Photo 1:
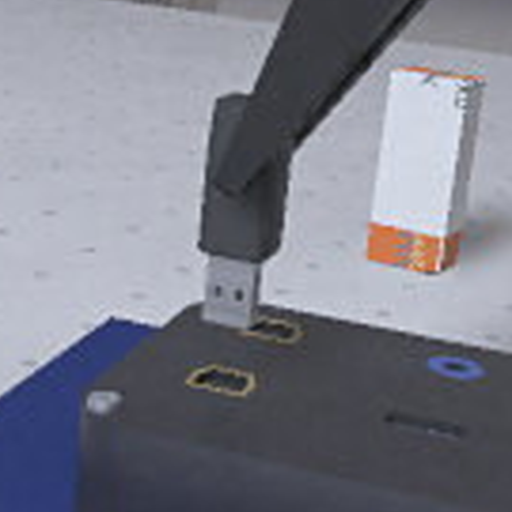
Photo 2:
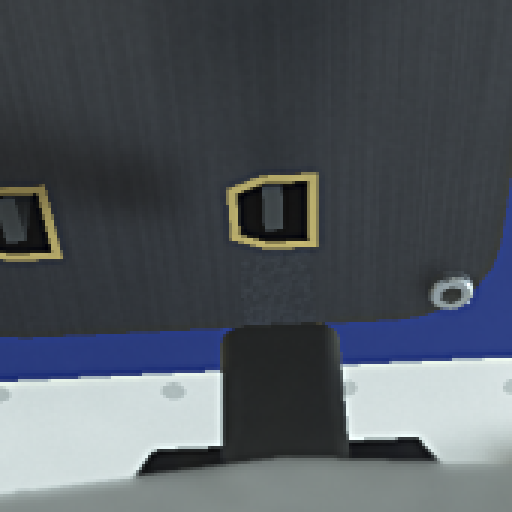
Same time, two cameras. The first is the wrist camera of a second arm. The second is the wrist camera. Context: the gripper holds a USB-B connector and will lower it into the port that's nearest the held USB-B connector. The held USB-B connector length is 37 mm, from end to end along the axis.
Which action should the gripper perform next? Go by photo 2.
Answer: It's lined up and straight, so slide it straight in.
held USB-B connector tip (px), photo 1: [231, 319]
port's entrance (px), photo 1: [223, 380]
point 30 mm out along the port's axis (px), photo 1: [242, 208]
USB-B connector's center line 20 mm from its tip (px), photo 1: [244, 203]
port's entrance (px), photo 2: [273, 212]
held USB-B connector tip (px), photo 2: [276, 278]
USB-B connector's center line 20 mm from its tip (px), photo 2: [284, 424]
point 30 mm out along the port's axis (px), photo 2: [283, 419]
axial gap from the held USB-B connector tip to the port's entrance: 10.8 mm
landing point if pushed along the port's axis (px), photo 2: [273, 210]
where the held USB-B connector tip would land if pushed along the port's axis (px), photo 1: [225, 380]
